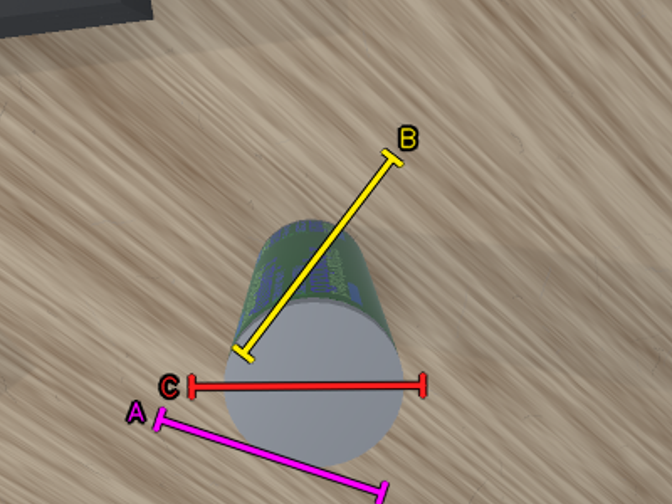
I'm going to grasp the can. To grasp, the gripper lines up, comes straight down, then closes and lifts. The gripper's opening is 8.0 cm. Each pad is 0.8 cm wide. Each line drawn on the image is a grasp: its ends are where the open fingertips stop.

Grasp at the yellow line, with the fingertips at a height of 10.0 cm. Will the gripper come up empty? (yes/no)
yes
